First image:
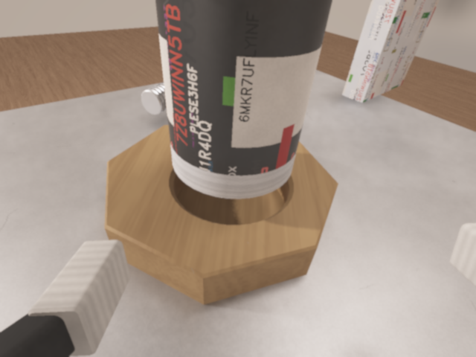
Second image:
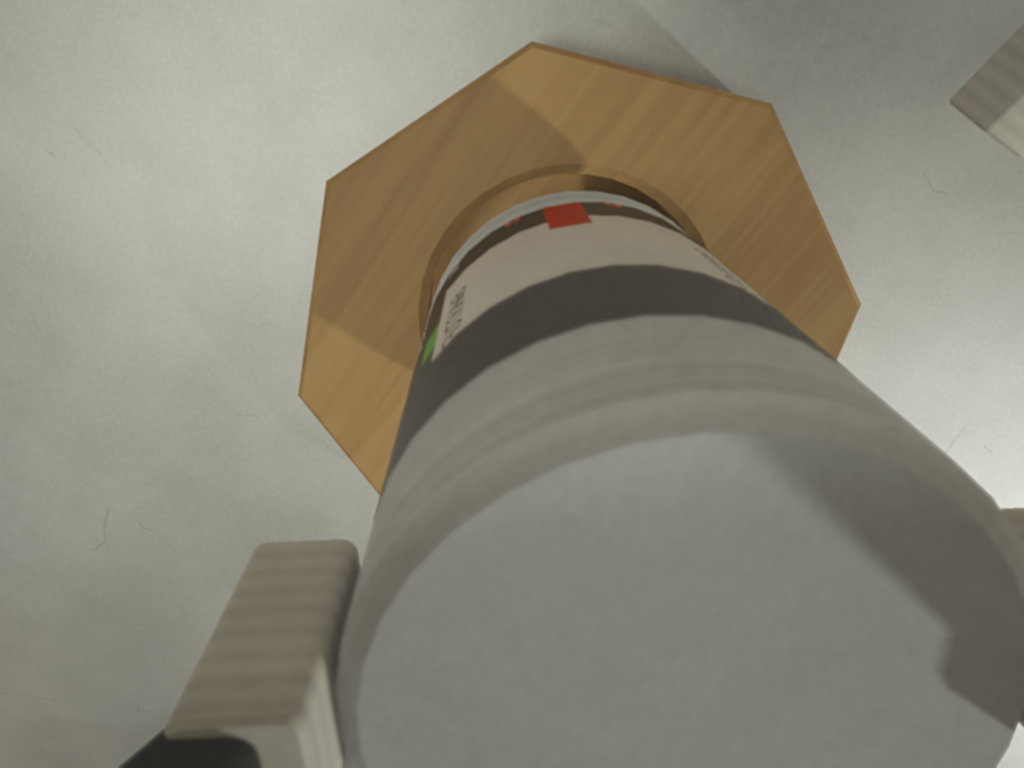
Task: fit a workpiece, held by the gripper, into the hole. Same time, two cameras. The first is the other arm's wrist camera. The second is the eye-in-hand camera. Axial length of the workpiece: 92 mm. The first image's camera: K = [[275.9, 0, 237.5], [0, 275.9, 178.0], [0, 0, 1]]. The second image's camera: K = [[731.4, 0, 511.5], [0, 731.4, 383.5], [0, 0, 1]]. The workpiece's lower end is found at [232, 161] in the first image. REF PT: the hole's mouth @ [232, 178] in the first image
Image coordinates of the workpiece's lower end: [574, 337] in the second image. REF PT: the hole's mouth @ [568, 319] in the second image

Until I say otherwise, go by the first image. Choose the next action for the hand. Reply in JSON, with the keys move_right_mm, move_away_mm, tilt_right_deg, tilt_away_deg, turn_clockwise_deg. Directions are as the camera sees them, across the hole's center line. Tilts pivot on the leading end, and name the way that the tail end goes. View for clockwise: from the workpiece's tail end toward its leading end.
{"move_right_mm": 0.2, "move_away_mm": -0.2, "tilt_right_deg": 0, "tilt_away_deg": 0, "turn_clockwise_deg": 0}

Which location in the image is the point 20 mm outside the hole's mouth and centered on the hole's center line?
[234, 144]

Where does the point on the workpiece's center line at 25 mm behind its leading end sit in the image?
[235, 113]

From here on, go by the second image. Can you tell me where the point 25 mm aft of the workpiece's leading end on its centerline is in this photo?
[589, 388]

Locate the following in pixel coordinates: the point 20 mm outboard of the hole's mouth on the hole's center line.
[579, 353]

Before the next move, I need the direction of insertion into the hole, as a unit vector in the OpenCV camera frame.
[-0.02, -0.39, 0.92]

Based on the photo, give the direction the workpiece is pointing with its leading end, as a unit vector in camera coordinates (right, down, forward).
[-0.02, -0.39, 0.92]

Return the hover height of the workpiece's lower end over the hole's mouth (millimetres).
10.4

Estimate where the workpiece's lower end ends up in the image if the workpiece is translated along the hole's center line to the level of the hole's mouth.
[569, 320]

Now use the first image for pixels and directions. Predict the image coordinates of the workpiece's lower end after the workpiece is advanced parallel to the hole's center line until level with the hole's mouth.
[231, 178]

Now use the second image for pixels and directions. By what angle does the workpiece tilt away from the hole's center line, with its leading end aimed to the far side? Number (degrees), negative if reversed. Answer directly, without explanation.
0
